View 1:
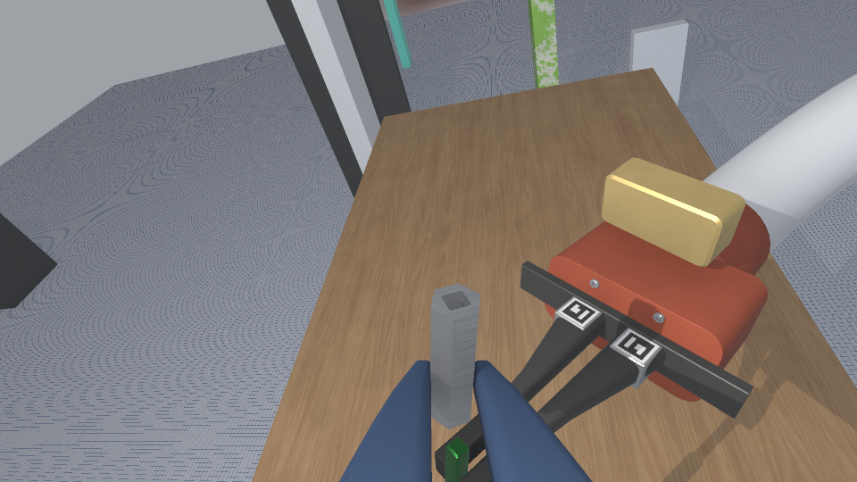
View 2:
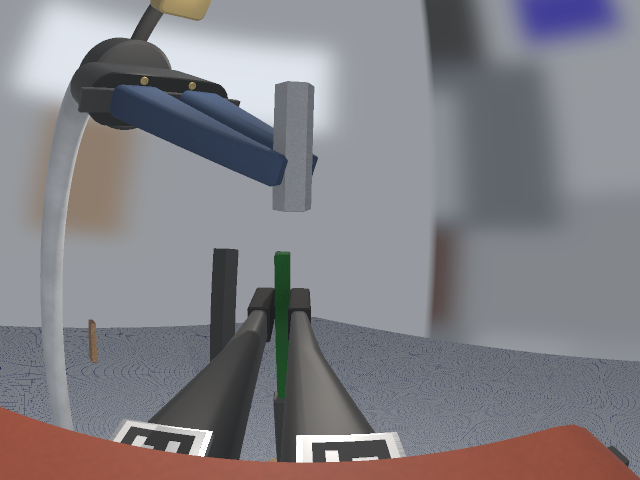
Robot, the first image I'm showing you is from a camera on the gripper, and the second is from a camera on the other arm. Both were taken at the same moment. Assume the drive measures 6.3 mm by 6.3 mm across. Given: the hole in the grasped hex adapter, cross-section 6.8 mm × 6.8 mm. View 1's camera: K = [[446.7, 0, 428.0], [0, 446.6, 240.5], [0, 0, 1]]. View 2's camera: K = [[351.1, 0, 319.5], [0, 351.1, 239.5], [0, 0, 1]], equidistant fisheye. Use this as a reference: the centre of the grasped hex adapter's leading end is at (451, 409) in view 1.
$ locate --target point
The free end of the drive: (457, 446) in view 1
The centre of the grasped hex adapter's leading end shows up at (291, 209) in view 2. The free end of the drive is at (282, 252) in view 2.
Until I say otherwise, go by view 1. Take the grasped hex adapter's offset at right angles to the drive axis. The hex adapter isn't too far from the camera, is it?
Yes, it is.
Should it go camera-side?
Yes.
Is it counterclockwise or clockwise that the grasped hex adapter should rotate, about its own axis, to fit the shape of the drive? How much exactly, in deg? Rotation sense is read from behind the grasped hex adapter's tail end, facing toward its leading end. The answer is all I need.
Counterclockwise, 18.7°
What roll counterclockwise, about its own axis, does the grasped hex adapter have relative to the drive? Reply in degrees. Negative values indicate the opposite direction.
-18.7
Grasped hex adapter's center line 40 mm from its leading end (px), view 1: (454, 324)
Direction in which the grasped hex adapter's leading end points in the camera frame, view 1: [0.00, 0.84, 0.54]
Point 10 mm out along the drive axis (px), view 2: (282, 228)
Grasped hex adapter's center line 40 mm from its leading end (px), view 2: (294, 107)
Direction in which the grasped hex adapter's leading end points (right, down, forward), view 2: [-0.03, 0.97, 0.22]
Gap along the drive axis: 0.0175 m
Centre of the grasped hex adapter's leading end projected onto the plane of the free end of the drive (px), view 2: (291, 252)
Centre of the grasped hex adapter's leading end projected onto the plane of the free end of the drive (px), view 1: (449, 440)
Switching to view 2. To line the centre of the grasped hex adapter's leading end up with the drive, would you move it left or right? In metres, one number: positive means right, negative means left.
-0.0036
